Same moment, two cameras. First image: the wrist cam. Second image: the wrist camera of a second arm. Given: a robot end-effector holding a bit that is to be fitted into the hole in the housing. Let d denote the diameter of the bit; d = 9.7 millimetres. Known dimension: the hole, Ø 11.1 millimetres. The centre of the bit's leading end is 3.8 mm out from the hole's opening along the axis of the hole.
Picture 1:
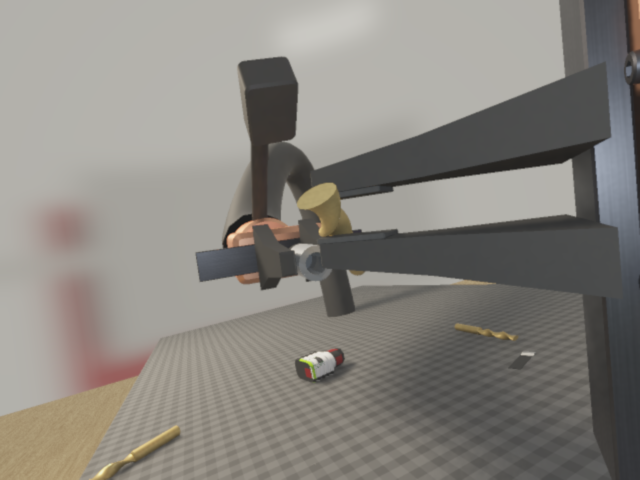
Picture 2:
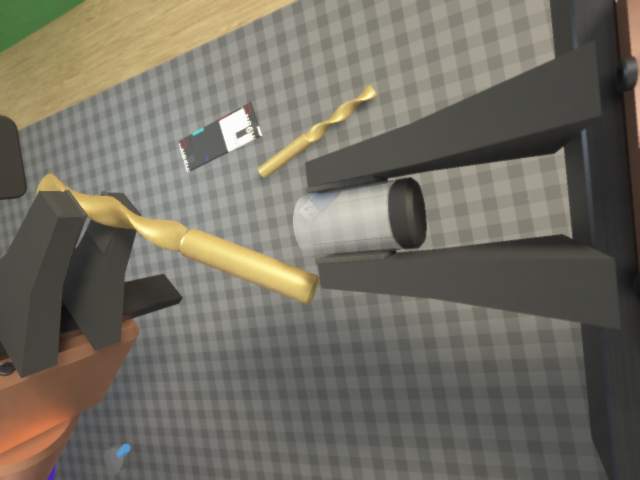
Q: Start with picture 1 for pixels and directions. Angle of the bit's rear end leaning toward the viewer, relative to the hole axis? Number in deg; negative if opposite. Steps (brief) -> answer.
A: Leading end at (357, 266)
50 mm back along its center line: (345, 244)
If it were straight, that would be at (417, 279)
The difference has a component of 66.2 px toward the viewer
At about 2.45 px/mm, that's 66.2 / 2.45 = 27.0 mm
Its rear end leans asin(27.0 / 50) = 33° that way, so its leading end points away from the viewer
So: 33
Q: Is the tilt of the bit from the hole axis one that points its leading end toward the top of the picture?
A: No
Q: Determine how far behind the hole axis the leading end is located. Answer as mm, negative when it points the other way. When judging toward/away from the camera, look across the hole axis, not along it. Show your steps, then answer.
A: Picture 1: leading end at (357, 266), hole at (316, 263)
Picture 2: leading end at (315, 291), hole at (310, 226)
Let g be the gap along the axis, d the offset away from picture 1's camera, and s the offset downward in picture 1
s ≈ -3.2 mm
In picture 1 it looks 20.5 mm out along the axis: 0.32 g + 0.95 d + 0.03 s = 20.5
In picture 2 it looks 1.0 mm out along the axis: 0.87 g - 0.18 d - 0.46 s = 1.0
Solving: g = 3.7 mm, d = 20.4 mm
So: 20.4
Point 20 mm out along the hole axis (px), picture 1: (330, 267)
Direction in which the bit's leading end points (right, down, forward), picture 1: [0.20, 0.23, 0.95]
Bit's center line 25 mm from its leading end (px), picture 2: (242, 262)
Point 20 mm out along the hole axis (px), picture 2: (256, 233)
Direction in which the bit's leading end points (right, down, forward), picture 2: [0.93, 0.35, -0.10]
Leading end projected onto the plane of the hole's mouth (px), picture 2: (325, 290)
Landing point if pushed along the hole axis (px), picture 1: (354, 265)
